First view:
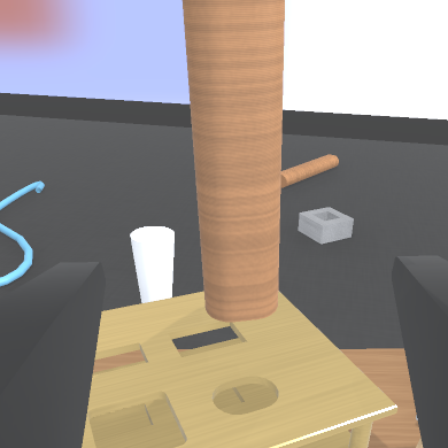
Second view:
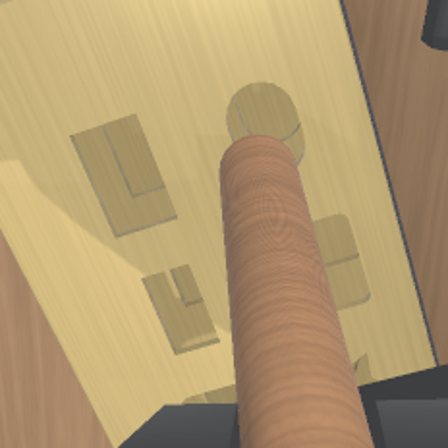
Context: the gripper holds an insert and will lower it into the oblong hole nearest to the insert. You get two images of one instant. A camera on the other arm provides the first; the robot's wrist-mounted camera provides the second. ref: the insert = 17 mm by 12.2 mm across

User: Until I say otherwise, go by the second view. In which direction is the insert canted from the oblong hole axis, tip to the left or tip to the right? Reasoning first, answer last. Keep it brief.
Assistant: Tip at (258, 187)
50 mm back along its center line: (286, 351)
If it were straight, that would be at (250, 330)
The difference has a component of 38.3 px to the right
At about 8.84 px/mm, that's 38.3 / 8.84 = 4.3 mm
Its rear end leans asin(4.3 / 50) = 5° that way, so its tip points to the left
=> Left

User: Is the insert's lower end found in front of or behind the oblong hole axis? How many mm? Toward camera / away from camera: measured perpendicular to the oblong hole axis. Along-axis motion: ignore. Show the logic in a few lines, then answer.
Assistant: The second view: tip at (258, 187), oblong hole at (266, 131)
The first view: tip at (241, 304), oblong hole at (245, 394)
Let g be the gap along the axis, d the offset away from the second view's camera, and s the offset to the right in the second view
s ≈ -0.7 mm
In the second view it looks 8.4 mm out along the axis: 0.26 g + 0.97 d + 0.01 s = 8.4
In the first view it looks 20.3 mm out along the axis: 0.75 g - 0.05 d - 0.66 s = 20.3
Solving: g = 26.6 mm, d = 1.5 mm
=> Behind, 1.5 mm

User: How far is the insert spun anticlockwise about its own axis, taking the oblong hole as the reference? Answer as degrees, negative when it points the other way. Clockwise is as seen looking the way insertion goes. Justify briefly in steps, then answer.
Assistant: Across its tip, its midline runs from (220, 189) to (297, 185)
Matched to the oblong hole, that would run from (222, 200) to (295, 175)
So it's rolled about 16° clockwise
=> -16

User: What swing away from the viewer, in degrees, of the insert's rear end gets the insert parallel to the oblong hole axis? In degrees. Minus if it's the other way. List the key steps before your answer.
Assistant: If it were straight, the insert would be seen about 18° from end-on
It's seen about 21° from end-on
Its rear end leans 21 - 18 = 3° away from the viewer, so its tip points toward the viewer
=> -3
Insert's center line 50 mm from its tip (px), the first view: (235, 79)
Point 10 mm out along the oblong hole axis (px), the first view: (246, 363)
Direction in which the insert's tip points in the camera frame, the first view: [0.02, 0.84, 0.55]
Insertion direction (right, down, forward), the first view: [-0.02, 0.88, 0.47]
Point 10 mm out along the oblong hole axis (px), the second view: (265, 147)
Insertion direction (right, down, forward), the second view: [-0.01, -0.55, 0.84]
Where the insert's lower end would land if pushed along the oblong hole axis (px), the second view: (261, 140)
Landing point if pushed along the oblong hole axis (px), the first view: (239, 392)

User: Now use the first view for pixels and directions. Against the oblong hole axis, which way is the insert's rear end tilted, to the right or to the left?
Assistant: Left

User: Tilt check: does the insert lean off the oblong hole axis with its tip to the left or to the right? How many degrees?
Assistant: Right, 2°
